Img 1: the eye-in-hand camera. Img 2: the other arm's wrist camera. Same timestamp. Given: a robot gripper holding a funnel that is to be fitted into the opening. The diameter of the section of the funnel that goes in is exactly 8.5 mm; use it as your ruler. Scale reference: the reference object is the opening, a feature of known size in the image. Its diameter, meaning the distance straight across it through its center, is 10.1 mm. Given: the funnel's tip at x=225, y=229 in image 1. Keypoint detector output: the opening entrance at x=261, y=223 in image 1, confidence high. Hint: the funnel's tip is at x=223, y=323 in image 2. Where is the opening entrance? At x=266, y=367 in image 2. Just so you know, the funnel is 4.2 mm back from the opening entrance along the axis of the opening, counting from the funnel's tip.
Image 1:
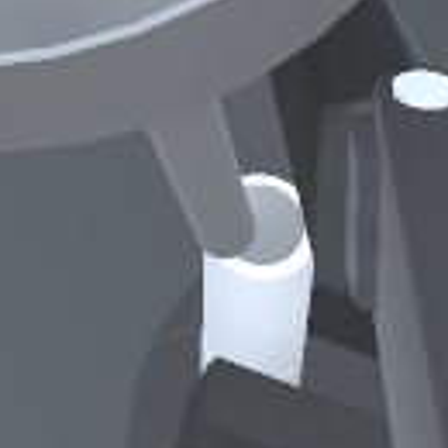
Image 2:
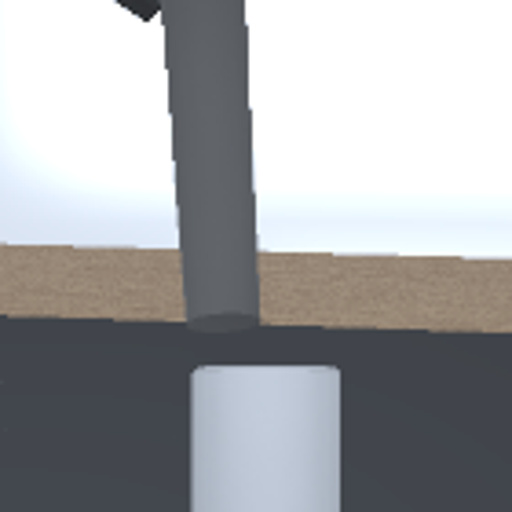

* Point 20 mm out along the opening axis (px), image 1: x=267, y=129
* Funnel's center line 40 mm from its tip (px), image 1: x=151, y=32
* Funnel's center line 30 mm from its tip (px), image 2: x=204, y=19
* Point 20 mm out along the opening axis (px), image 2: x=266, y=144
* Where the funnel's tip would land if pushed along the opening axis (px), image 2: x=223, y=369
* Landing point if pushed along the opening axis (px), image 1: x=225, y=248

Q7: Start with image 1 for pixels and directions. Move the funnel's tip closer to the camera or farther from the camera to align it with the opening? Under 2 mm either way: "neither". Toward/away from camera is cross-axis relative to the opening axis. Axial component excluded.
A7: Farther

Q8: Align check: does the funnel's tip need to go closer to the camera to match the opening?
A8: No

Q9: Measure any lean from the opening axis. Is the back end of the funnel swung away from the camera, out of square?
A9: No

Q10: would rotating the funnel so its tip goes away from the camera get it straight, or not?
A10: no

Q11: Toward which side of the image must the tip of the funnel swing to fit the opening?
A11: Left
